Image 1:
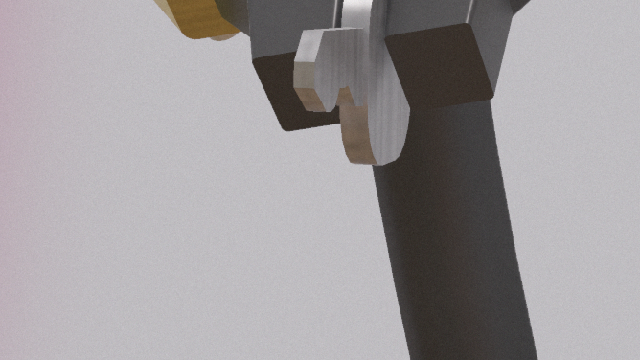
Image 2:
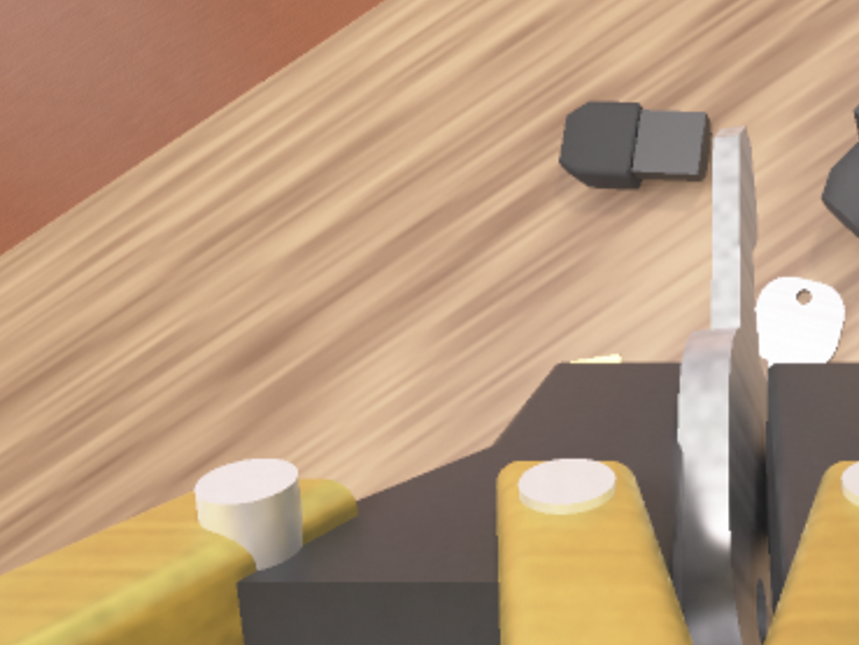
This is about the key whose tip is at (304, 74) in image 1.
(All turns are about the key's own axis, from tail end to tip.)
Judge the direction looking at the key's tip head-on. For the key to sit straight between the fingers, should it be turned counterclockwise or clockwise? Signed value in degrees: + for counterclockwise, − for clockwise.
11

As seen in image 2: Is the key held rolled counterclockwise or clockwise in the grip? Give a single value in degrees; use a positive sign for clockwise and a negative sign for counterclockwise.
-11

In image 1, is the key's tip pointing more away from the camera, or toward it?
Toward

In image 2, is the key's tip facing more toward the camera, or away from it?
Away

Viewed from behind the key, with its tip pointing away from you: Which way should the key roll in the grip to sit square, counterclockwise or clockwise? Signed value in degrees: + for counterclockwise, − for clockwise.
-11
